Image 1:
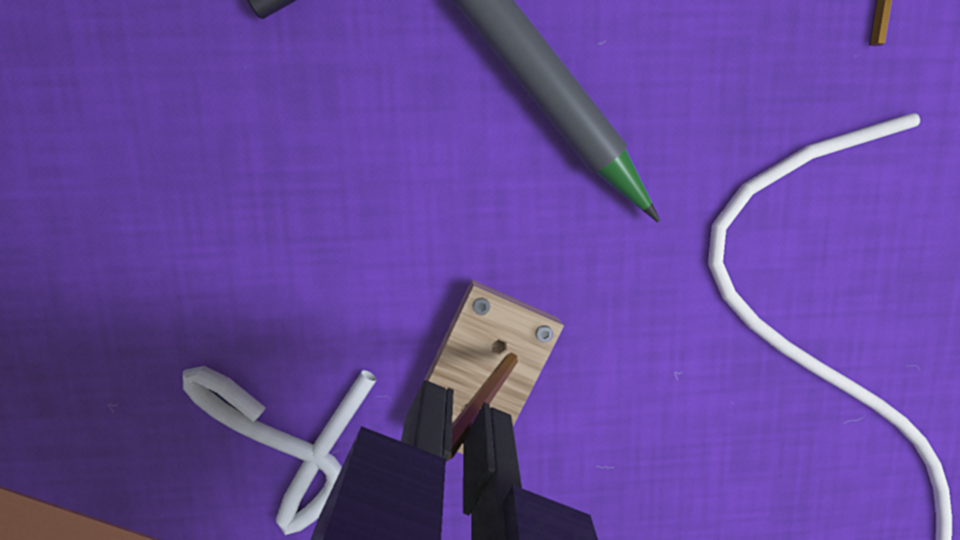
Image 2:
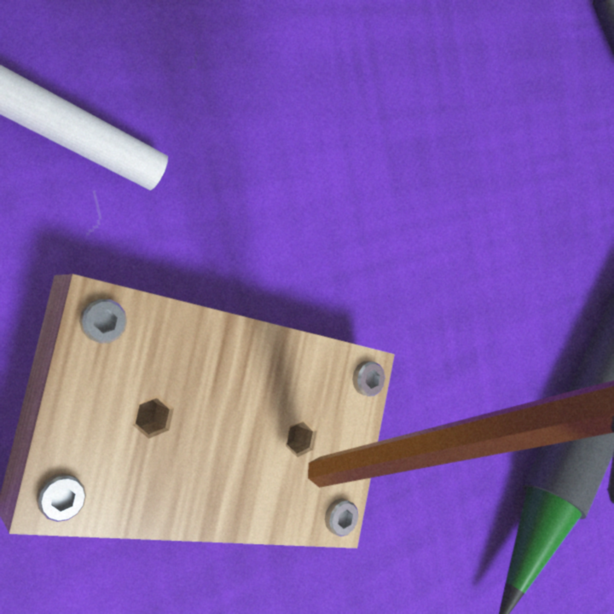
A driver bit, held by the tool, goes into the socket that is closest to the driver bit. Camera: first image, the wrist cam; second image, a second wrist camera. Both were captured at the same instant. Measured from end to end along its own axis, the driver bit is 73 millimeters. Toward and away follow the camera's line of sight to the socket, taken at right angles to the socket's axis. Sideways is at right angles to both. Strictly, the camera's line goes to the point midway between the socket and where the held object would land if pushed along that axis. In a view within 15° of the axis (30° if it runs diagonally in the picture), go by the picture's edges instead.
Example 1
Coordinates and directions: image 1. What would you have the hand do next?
Swing the driver bit's tail end 17.3° right and 9.8° to the far side, pivoting on its leading end. Shift the driver bit 2.9 mm left and 3.0 mm to the near side. Then slide it straight in.
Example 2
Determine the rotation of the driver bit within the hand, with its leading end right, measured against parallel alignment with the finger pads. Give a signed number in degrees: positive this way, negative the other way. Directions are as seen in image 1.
19.1
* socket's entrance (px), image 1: (499, 347)
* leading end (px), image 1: (511, 358)
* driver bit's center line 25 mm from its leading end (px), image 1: (494, 381)
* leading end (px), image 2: (318, 472)
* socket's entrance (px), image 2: (301, 438)
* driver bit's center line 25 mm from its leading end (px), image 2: (415, 450)
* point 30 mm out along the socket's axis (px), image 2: (420, 481)
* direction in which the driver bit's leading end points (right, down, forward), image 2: [-0.50, 0.31, 0.81]
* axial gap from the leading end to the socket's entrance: 7.1 mm
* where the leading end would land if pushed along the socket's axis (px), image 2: (295, 462)
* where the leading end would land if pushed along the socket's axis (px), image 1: (509, 351)
